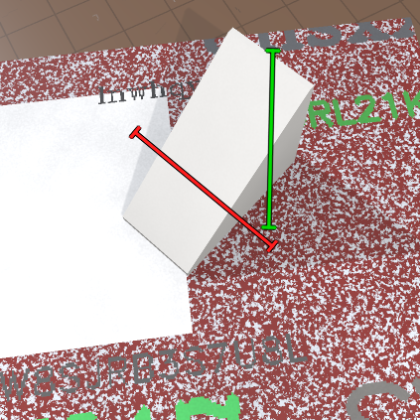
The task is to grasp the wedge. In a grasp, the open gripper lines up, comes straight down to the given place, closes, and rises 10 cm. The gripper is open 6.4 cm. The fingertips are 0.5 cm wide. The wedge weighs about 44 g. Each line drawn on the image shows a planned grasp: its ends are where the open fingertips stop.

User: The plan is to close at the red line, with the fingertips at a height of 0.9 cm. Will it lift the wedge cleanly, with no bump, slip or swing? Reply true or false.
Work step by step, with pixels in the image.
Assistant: Open fingertips: [135, 132] and [272, 246]
Way in: clear.
The fingers overlap it by 1.6 cm from their tips.
Width at the pads: 3.0 cm
Once gripped, the pads press on it head-on.
Weight: about 44 g
Center of mass: [226, 152], 1.3 cm horizontally from the middle of where it's gripped
The pads can hold that.
Answer: true
